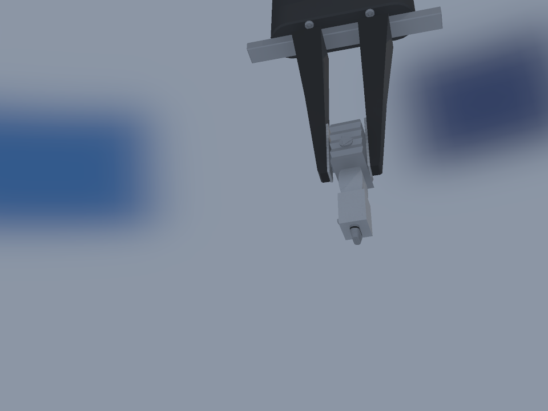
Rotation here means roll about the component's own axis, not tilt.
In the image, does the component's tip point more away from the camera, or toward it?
toward
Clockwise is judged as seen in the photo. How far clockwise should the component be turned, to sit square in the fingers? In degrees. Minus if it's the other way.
+3
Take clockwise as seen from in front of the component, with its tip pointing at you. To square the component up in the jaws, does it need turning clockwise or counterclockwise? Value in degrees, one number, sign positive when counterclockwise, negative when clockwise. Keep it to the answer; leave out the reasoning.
-3
